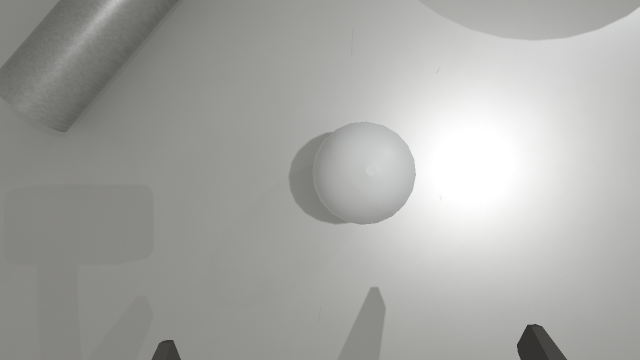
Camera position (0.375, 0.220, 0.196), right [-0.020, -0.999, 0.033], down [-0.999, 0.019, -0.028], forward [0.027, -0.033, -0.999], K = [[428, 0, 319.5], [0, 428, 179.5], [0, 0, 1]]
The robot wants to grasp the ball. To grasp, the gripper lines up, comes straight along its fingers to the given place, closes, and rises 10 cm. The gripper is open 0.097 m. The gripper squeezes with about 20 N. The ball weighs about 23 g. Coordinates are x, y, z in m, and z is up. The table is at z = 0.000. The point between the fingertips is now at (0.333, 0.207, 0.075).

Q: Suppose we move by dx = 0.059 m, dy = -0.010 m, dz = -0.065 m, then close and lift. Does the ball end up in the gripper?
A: Yes.
